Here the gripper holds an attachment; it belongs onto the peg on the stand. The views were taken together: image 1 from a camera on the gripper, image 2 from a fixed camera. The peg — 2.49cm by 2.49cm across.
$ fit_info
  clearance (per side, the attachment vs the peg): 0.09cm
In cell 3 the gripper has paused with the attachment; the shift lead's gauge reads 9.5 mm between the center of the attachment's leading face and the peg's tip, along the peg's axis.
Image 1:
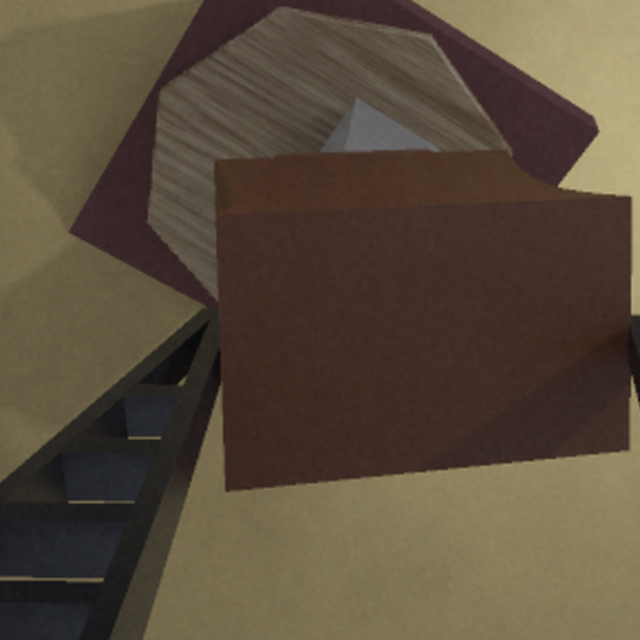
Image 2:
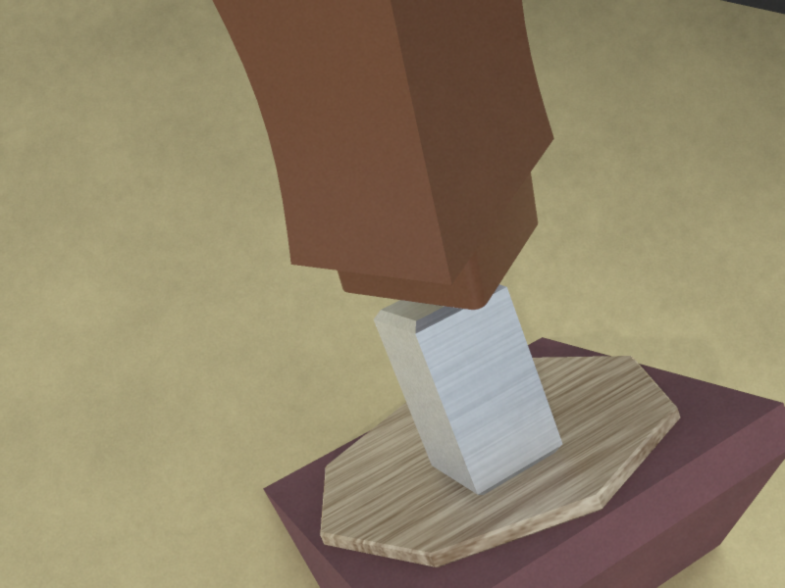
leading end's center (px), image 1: (356, 234)
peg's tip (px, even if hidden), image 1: (359, 237)
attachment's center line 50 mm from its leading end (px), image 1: (396, 288)
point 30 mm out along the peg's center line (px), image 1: (349, 308)
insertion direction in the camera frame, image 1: [0.00, -0.39, 0.92]
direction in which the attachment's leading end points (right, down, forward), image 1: [-0.22, -0.11, 0.97]
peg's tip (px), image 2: (435, 296)
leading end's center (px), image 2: (441, 255)
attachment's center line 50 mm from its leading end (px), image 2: (397, 51)
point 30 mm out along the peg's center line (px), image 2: (390, 178)
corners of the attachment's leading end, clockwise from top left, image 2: (407, 208), (541, 219), (482, 312), (338, 292)
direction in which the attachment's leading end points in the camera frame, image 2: [0.21, 0.80, 0.57]
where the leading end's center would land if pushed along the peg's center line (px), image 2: (455, 292)
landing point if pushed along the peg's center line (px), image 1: (359, 214)
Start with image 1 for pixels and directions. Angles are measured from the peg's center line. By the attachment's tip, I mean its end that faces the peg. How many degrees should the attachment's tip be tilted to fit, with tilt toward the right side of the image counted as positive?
9°
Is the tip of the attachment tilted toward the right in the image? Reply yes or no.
no
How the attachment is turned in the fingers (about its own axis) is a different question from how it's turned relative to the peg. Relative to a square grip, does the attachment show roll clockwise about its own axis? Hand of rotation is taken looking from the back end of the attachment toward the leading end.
no
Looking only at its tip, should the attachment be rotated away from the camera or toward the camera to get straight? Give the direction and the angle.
Toward the camera, 19°
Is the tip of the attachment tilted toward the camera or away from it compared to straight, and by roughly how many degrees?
Away from the camera, 19°
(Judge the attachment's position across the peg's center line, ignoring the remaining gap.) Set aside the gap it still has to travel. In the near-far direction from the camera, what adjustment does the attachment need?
Move it farther from the camera.
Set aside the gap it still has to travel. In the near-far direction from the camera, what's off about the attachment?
It's too near the camera.
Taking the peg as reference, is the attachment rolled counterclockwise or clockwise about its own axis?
counterclockwise
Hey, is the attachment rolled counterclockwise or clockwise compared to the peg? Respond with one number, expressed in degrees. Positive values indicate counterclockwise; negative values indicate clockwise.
32
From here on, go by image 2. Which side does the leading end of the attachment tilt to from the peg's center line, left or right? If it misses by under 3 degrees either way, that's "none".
left
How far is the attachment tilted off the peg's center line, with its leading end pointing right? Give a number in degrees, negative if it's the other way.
-7
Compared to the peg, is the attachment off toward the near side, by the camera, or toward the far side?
Toward the near side, 3.3 mm.
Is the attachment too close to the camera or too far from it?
Too close
